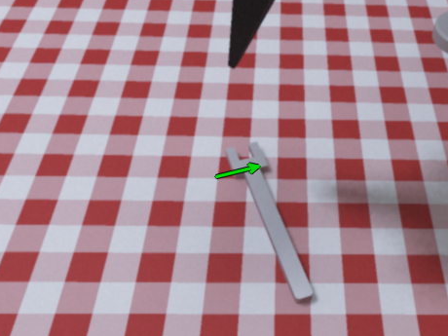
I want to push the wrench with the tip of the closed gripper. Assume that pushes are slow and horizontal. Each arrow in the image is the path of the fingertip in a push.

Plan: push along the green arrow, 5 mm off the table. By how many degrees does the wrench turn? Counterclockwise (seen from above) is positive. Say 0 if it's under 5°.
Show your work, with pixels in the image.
The push goes from [216, 176] to [257, 166].
In the image, it goes mostly right.
The center of mass is at [266, 208].
The push's line passes above the center of mass.
Pushing right, above the center of mass, turns it clockwise.
Answer: -17
